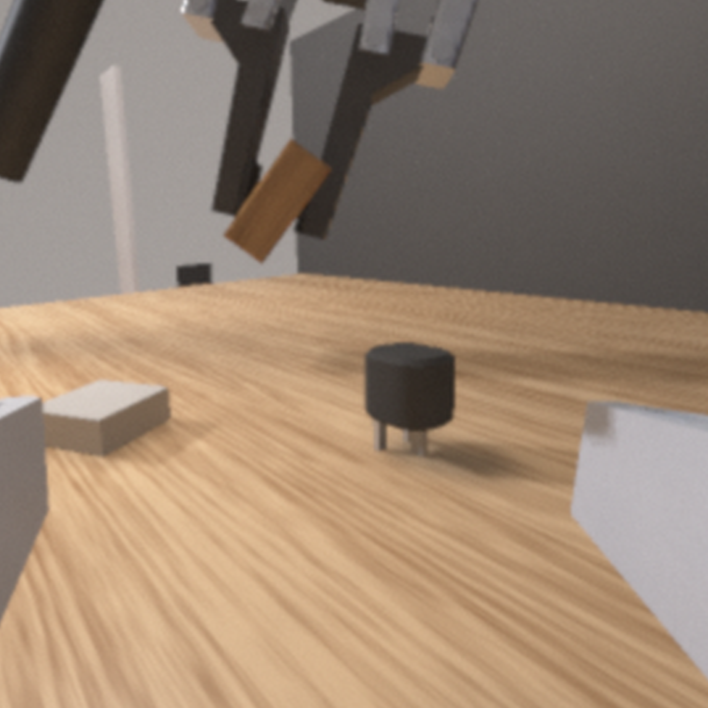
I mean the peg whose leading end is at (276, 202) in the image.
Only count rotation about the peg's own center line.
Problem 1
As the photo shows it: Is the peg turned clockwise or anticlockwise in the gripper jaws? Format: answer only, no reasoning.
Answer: Clockwise
